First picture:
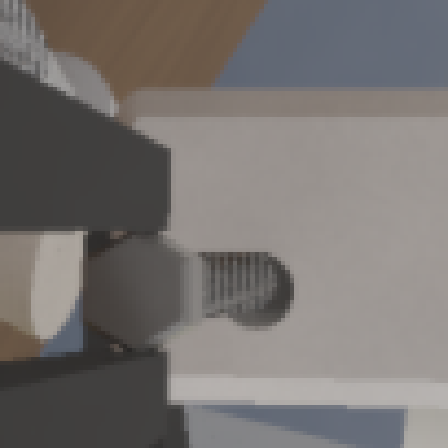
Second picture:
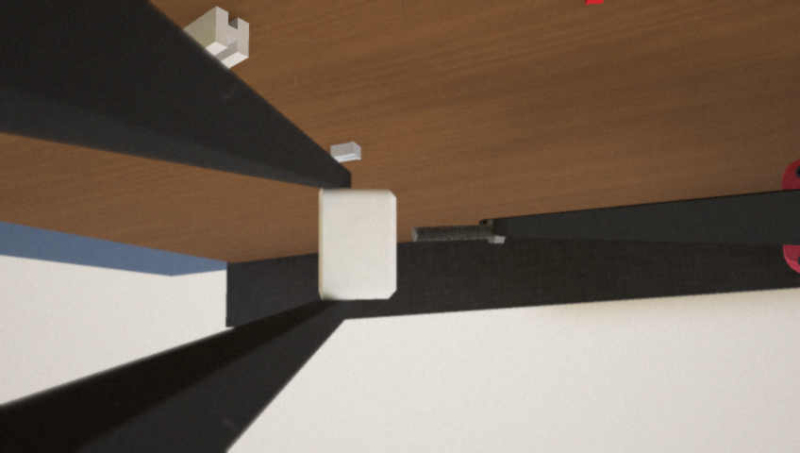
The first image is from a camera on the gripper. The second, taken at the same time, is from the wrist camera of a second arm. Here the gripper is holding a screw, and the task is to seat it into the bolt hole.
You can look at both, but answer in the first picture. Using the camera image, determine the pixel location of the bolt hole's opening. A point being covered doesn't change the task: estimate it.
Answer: [255, 290]
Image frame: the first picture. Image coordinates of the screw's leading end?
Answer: [247, 281]
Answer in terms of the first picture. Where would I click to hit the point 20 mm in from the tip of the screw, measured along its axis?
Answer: [157, 289]
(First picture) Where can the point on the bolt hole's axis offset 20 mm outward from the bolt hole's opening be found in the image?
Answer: [180, 310]
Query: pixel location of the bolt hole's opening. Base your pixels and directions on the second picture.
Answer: [391, 231]
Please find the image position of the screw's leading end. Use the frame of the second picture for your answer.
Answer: [413, 234]
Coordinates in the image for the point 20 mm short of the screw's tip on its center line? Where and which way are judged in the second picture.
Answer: [485, 231]
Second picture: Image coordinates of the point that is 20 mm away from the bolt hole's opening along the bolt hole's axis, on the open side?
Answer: [466, 230]
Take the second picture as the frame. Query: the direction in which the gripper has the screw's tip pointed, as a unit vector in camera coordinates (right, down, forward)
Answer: [-0.97, 0.03, -0.23]
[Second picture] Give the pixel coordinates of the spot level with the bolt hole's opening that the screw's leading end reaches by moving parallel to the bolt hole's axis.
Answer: [391, 234]
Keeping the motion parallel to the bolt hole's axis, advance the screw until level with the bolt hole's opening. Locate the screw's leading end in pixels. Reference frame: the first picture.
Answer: [267, 276]
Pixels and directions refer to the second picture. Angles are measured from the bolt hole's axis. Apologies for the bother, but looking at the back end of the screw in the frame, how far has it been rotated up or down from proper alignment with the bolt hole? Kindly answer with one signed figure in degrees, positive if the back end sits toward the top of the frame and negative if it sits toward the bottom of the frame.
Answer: +2°
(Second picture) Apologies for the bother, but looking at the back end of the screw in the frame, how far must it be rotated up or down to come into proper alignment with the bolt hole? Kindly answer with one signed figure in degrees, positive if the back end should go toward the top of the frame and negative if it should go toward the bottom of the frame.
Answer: -2°
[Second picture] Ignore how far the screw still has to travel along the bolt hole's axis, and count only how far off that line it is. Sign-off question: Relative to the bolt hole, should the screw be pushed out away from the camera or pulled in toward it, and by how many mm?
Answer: In toward the camera, 1.0 mm
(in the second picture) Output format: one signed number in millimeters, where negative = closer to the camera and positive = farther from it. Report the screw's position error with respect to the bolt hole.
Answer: 1.0
